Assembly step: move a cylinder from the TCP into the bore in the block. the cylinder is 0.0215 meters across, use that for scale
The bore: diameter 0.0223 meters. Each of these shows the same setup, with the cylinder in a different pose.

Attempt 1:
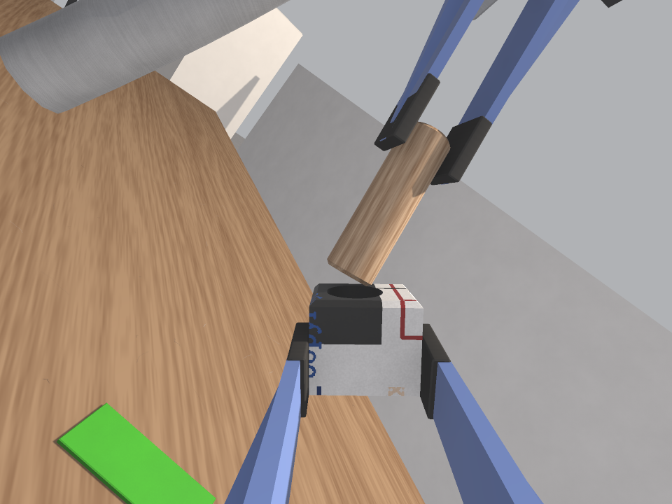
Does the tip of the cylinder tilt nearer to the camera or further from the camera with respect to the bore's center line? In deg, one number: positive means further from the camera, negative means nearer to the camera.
-10

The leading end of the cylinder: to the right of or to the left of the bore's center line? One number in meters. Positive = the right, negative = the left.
-0.0030

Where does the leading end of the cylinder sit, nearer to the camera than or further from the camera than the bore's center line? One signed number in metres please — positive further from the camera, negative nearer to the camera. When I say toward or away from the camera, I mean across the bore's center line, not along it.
+0.0091

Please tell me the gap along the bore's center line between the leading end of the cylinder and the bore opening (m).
0.0048 m

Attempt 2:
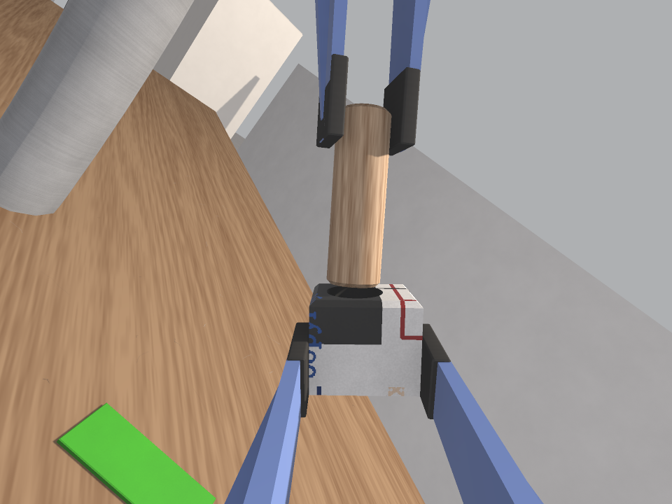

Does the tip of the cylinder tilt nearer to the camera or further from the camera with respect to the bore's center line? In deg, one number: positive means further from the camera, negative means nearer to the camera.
-4

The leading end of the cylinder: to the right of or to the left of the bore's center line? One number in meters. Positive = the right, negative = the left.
-0.0007

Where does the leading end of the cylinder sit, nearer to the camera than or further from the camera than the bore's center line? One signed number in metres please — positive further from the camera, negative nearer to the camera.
+0.0031

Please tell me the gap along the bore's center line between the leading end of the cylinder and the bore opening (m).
0.0023 m

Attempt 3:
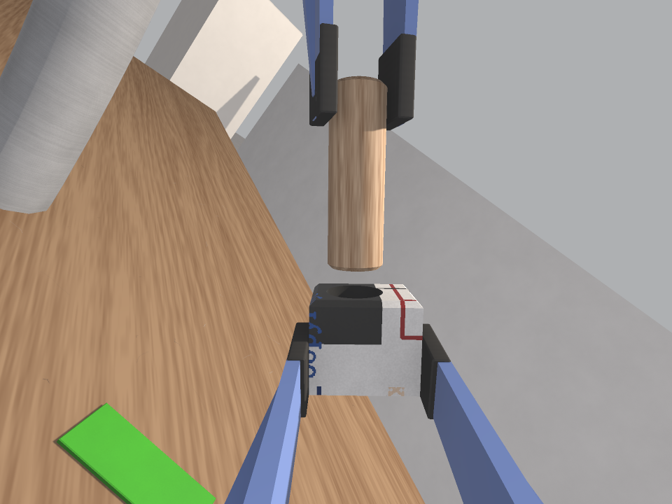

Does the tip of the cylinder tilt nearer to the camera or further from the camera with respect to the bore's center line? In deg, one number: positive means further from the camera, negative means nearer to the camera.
0

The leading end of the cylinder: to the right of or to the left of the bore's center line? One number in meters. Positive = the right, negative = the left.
0.0000

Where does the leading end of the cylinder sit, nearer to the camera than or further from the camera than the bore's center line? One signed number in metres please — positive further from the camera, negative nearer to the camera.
0.0000

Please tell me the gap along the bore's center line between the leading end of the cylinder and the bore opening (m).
0.0096 m
